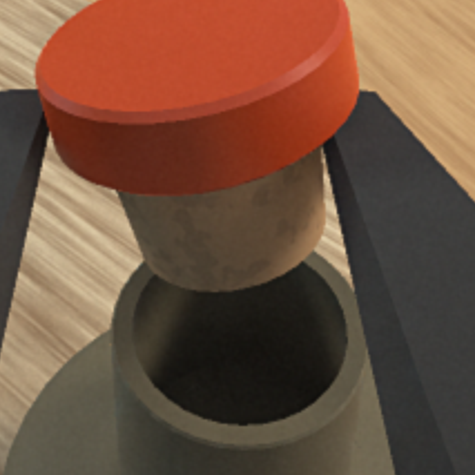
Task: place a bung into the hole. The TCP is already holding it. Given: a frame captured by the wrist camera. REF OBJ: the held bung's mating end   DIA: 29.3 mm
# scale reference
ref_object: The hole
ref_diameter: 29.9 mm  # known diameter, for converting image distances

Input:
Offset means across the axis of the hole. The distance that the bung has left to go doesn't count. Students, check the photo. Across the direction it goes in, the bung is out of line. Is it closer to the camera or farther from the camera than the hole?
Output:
Farther
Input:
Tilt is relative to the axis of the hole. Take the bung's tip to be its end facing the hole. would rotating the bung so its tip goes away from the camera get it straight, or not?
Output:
yes
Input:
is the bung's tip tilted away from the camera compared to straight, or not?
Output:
no
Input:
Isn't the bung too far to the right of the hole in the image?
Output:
No
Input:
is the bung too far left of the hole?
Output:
yes
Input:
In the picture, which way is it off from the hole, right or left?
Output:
left
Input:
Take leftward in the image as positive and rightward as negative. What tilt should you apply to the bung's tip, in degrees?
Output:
12.2°
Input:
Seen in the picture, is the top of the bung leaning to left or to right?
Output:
left
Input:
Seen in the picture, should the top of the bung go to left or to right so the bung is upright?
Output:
right
